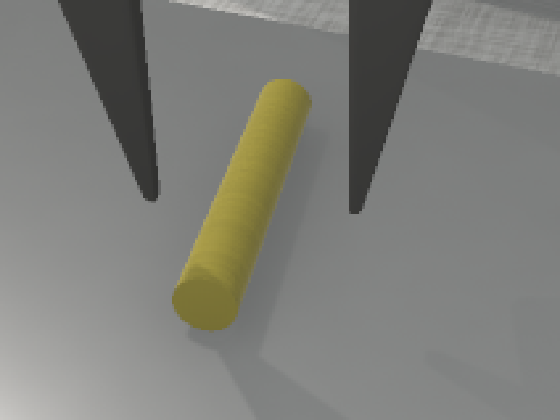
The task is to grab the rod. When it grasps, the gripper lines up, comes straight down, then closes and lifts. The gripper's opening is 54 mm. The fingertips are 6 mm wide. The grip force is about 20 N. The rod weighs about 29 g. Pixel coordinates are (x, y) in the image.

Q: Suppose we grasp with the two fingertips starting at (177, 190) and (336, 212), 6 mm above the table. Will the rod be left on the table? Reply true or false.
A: false
